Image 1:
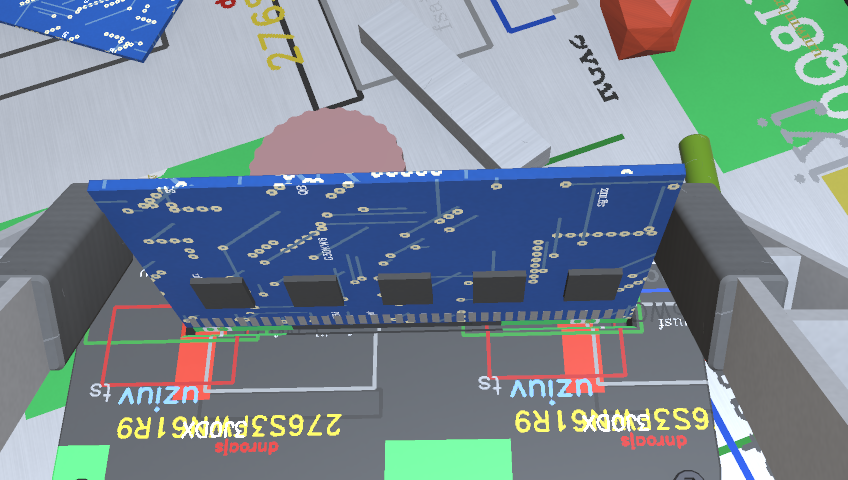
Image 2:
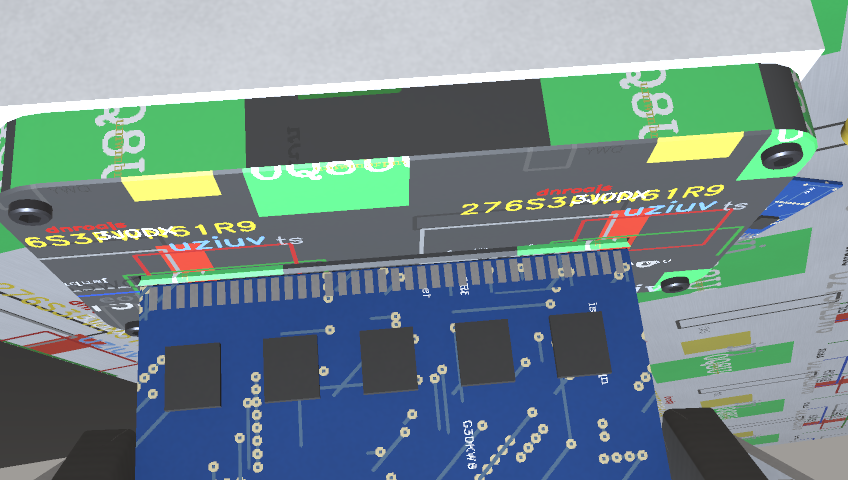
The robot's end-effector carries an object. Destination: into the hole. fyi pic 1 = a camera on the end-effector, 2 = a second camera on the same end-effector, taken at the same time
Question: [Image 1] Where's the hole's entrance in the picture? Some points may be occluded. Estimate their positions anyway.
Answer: [406, 321]
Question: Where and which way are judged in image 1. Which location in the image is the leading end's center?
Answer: [406, 319]
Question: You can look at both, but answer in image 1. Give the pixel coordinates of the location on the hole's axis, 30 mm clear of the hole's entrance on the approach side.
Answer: [391, 237]
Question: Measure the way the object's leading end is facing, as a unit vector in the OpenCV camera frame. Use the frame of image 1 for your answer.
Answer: [0.05, 0.47, 0.88]
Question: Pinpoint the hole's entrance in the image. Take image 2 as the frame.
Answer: [387, 261]
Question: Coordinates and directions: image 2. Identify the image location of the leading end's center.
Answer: [387, 268]
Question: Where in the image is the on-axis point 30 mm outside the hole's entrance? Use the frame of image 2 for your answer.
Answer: [404, 460]
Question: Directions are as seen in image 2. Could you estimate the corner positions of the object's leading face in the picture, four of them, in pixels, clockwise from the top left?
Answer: [150, 284], [618, 248], [615, 252], [153, 288]
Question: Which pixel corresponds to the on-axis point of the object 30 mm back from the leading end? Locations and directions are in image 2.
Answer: [403, 469]
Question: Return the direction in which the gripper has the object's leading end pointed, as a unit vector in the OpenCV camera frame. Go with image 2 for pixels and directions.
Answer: [-0.09, -0.92, 0.37]
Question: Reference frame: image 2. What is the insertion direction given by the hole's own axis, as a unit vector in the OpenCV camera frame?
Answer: [-0.09, -0.92, 0.37]
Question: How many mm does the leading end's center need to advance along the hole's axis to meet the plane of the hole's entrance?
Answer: 1.2 mm
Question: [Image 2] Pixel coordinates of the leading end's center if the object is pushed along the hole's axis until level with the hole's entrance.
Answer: [386, 261]
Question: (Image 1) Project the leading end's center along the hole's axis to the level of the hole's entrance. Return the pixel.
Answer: [407, 321]
